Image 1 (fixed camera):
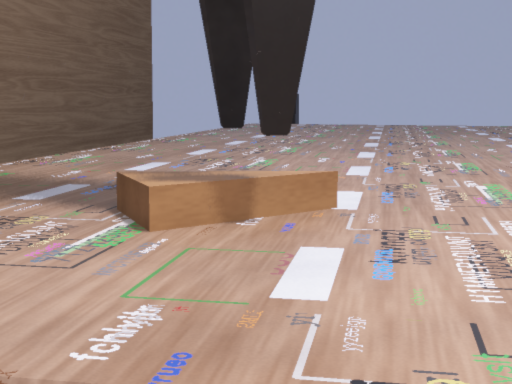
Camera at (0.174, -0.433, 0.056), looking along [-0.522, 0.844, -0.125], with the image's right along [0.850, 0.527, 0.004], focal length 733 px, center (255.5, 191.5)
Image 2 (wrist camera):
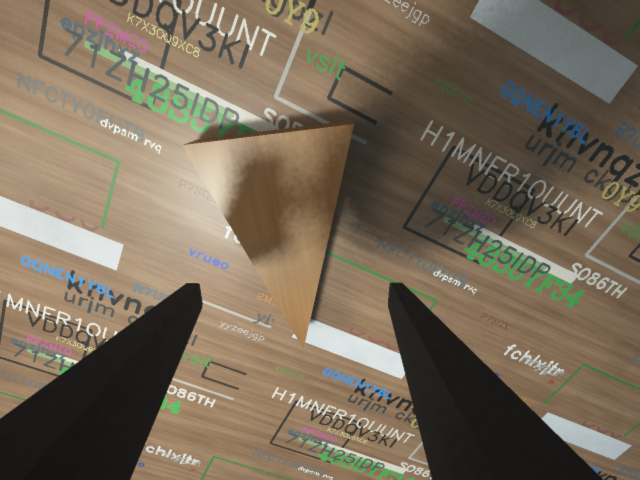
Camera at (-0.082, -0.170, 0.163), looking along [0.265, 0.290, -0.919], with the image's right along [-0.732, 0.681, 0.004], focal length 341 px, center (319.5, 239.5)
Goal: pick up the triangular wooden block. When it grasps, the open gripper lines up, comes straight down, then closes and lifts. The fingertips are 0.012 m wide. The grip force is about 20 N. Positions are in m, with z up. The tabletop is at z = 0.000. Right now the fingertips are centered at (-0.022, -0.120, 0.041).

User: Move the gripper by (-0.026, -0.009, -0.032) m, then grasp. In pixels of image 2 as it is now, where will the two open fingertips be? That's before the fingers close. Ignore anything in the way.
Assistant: (242, 213) and (407, 213)

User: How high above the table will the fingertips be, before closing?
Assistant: 0.009 m

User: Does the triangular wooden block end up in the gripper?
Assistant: No.
